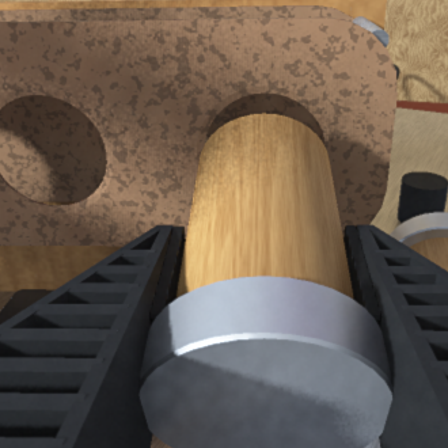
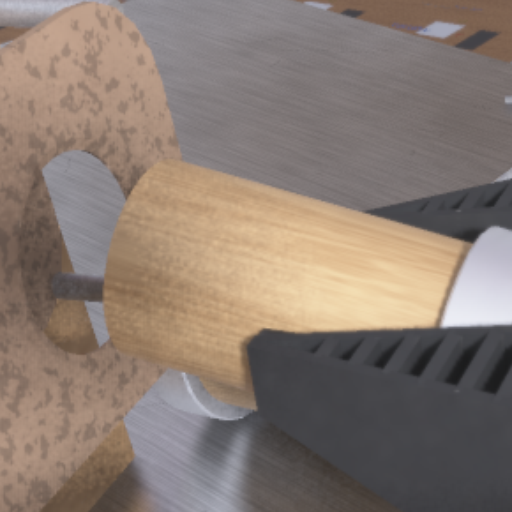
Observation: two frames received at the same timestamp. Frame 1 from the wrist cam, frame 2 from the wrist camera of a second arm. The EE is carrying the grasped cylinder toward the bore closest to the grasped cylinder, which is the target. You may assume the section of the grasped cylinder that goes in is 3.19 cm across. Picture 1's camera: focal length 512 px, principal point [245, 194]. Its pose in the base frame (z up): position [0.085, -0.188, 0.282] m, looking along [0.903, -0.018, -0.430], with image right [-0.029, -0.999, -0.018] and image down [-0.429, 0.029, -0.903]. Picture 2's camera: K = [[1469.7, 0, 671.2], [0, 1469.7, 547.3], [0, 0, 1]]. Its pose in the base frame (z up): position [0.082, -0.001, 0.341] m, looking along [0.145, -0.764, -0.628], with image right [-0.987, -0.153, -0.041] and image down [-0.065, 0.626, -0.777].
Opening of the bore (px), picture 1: [264, 153]
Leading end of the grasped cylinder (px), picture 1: [263, 170]
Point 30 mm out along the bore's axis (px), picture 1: [264, 204]
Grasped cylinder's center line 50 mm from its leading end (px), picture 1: [264, 347]
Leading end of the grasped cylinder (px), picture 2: [154, 259]
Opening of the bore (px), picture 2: [88, 254]
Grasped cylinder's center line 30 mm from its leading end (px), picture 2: [334, 310]
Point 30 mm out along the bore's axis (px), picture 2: [260, 267]
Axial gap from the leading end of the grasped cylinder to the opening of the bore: 11.8 mm
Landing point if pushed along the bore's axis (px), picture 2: [87, 254]
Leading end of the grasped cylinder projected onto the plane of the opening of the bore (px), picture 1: [264, 153]
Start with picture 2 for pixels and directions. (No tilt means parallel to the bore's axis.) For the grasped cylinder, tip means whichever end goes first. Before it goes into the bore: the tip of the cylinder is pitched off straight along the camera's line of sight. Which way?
Toward the lens
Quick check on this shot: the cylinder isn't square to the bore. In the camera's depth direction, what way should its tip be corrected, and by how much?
Away from the camera, 7.1°
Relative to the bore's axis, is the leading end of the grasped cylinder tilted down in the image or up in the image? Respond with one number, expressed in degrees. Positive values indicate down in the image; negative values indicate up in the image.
-11.4
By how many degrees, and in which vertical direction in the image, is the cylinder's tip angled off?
11.4° up
